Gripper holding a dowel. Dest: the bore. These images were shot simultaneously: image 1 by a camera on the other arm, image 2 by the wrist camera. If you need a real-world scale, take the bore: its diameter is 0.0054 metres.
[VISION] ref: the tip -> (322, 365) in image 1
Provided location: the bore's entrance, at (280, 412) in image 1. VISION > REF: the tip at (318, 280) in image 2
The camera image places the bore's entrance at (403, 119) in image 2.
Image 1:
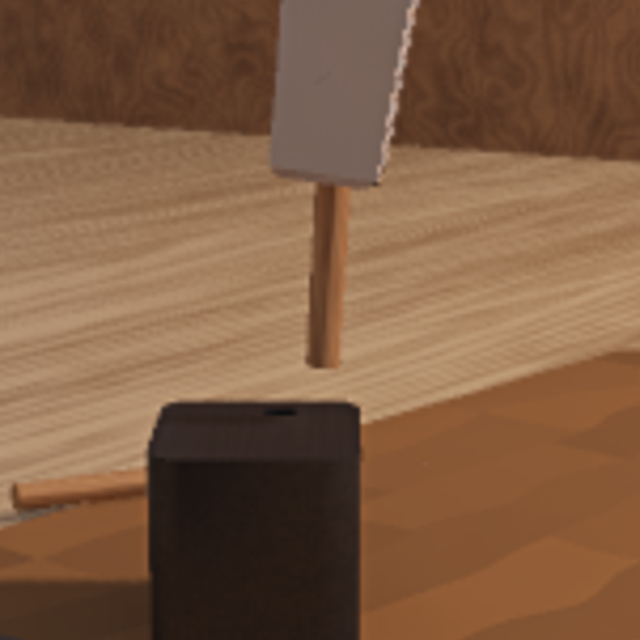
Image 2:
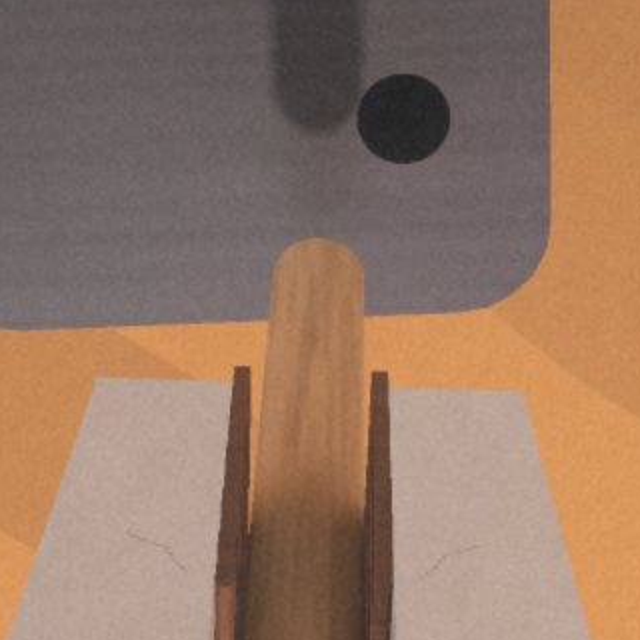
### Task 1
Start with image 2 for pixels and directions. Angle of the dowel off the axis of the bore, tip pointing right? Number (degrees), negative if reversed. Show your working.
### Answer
Tip at (318, 280)
30 mm back along its center line: (305, 569)
If it were straight, that would be at (311, 536)
The difference has a component of 6.7 px left
At about 23.53 px/mm, that's 6.7 / 23.53 = 0.3 mm
Its back end leans asin(0.3 / 30) = 1° that way, so its tip points right
So: 1

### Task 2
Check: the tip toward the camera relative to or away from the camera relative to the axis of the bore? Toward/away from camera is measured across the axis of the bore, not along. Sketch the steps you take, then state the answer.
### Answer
Image 2: tip at (318, 280), bore at (403, 119)
Image 1: tip at (322, 365), bore at (280, 412)
Let g be the gap along the axis, d the offset away from image 2's camera, and s the offset to the right in image 2
s ≈ -5.0 mm
In image 2 it looks 8.3 mm out along the axis: 0.29 g + 0.95 d + 0.06 s = 8.3
In image 1 it looks 6.8 mm out along the axis: 0.97 g - 0.01 d + 0.23 s = 6.8
Solving: g = 8.3 mm, d = 6.5 mm
So: away

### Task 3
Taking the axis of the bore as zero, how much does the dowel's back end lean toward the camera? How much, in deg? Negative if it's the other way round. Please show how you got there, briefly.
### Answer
If it were straight, the dowel would be seen about 21° from end-on
It's seen about 24° from end-on
Its back end leans 24 - 21 = 3° away from the camera, so its tip points toward the camera
So: -3

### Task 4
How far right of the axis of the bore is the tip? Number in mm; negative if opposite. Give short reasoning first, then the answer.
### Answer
Tip at (318, 280), bore at (403, 119)
Gap along the axis ≈ 8.2 mm
Pushed straight in, it lands at (319, 229)
Its miss has a component of 86.3 px left
Scale that way ≈ 17.39 px/mm
Offset = 86.3 / 17.39 = 5.0 mm
So: -5.0

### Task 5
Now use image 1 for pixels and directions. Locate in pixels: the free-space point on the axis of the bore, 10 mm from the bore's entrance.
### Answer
(279, 346)

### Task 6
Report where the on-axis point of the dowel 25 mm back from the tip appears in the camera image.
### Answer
(332, 191)

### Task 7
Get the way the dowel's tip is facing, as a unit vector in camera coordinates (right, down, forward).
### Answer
[-0.04, 0.93, 0.37]

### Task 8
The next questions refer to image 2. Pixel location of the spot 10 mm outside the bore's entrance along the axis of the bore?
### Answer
(408, 175)

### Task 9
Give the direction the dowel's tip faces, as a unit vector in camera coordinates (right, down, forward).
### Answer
[-0.01, -0.45, 0.89]

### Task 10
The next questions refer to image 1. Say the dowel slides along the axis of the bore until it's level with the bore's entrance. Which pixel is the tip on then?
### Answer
(322, 420)
